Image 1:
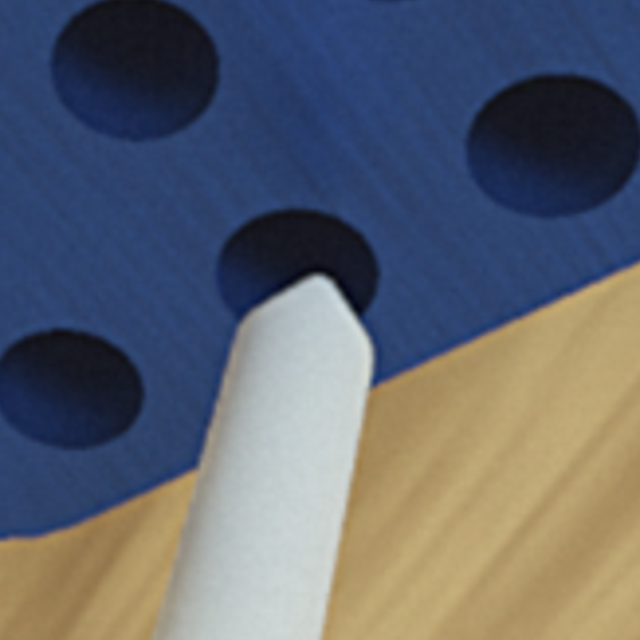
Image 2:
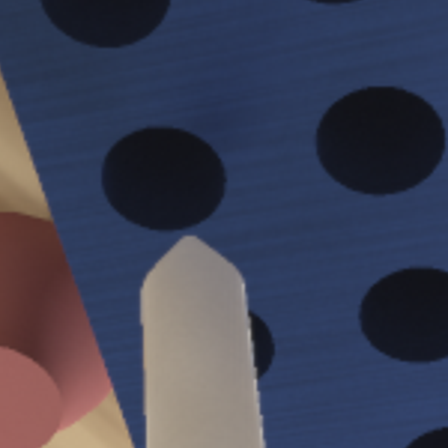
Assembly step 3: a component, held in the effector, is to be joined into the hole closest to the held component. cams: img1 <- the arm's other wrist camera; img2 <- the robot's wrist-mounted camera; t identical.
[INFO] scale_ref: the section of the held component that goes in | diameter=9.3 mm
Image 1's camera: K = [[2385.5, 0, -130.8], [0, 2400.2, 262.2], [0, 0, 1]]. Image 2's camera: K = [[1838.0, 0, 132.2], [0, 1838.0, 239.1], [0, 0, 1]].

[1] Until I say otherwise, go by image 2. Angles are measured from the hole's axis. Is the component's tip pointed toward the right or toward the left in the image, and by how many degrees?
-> Toward the left, 5.5°
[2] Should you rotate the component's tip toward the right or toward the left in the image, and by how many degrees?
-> Toward the right, 5.5°
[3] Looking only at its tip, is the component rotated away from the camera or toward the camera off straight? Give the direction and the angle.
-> Away from the camera, 5.1°
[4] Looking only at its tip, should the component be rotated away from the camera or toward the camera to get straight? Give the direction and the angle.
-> Toward the camera, 5.1°
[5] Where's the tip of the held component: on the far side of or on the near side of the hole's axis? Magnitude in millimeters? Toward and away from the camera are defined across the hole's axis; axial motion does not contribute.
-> far side, 2.4 mm
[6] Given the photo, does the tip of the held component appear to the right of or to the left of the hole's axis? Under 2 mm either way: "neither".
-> right
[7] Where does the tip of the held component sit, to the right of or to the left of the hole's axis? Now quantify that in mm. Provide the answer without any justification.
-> right, 3.2 mm
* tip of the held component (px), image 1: x=317, y=291
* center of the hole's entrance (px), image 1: x=296, y=275
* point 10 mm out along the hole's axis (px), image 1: x=293, y=358
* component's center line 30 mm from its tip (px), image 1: x=256, y=553
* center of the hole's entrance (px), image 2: x=163, y=179
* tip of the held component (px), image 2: x=189, y=246
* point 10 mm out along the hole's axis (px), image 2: x=155, y=240
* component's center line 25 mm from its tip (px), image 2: x=202, y=406
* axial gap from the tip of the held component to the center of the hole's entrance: 7.0 mm
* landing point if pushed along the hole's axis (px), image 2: x=194, y=204
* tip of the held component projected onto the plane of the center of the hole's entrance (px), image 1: x=319, y=234
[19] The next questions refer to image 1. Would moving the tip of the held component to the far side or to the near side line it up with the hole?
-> far side
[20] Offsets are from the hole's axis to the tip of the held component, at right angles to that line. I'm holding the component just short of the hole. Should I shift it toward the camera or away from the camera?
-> I should shift it away from the camera.
